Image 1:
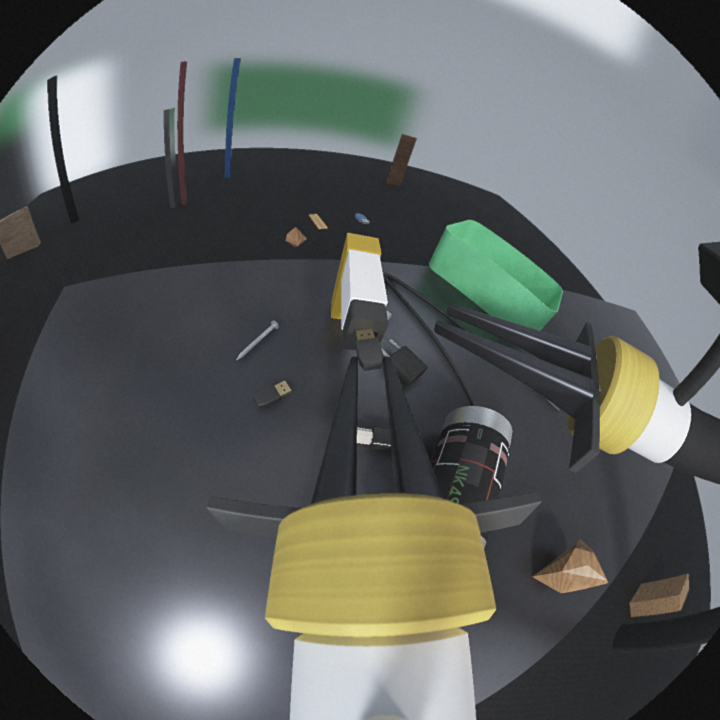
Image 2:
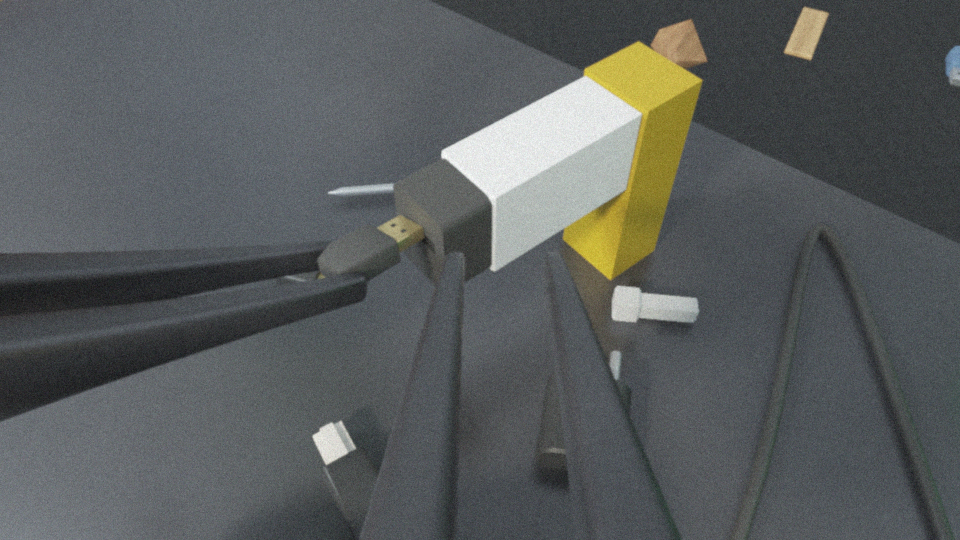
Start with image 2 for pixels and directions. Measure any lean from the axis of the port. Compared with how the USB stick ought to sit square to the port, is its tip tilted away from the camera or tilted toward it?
Away from the camera
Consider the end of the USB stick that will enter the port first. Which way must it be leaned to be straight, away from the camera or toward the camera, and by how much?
Toward the camera, 8°
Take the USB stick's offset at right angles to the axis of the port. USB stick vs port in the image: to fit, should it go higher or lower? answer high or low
low
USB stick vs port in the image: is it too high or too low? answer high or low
high
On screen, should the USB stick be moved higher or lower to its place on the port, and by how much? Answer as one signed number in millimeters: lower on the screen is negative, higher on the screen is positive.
-5 mm
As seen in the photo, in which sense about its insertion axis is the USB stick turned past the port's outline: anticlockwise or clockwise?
anticlockwise
